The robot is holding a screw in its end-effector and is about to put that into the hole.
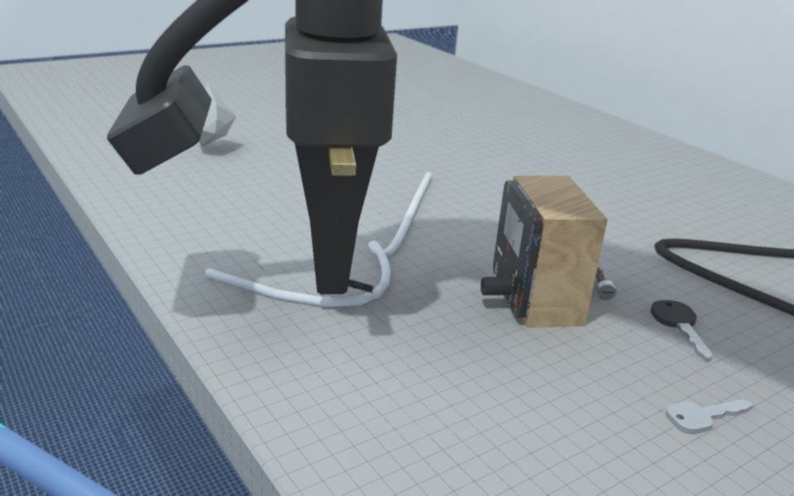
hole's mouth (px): (482, 286)
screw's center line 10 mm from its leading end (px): (356, 284)
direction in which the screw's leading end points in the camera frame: [0.96, 0.27, 0.03]
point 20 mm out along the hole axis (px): (449, 287)
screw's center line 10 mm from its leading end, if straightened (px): (355, 290)
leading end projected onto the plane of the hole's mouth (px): (482, 287)

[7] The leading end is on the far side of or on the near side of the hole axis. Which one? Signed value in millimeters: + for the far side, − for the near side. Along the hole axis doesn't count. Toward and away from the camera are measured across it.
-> 1.1

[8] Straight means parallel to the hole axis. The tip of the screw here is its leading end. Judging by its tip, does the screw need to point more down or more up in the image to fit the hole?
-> up

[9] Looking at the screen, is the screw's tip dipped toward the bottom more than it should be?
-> Yes

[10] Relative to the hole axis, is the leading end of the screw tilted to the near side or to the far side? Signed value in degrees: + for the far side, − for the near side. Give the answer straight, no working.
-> -5.9
